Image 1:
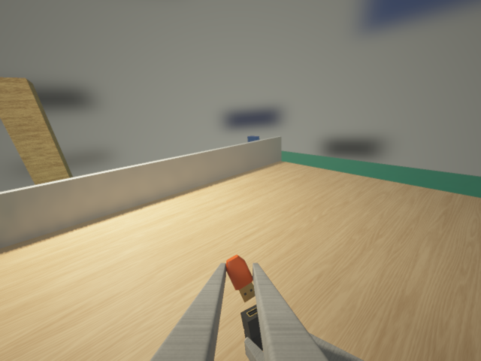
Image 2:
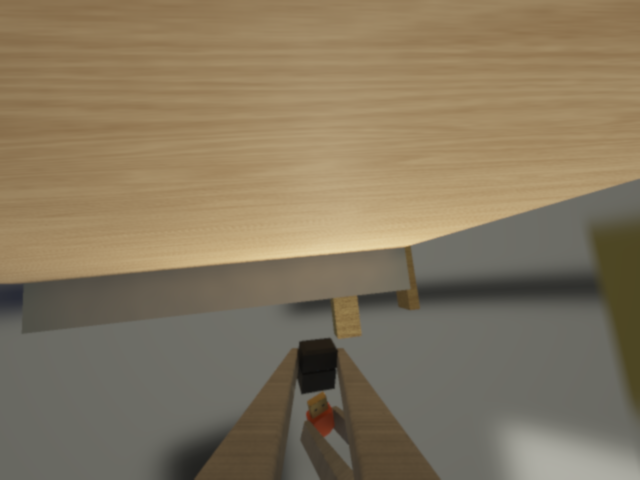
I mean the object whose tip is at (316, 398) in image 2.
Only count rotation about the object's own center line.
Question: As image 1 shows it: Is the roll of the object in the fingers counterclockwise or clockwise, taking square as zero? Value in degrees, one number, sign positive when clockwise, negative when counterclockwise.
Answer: -12
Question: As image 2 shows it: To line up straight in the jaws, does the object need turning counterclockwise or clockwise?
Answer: counterclockwise
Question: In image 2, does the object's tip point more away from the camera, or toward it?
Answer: toward
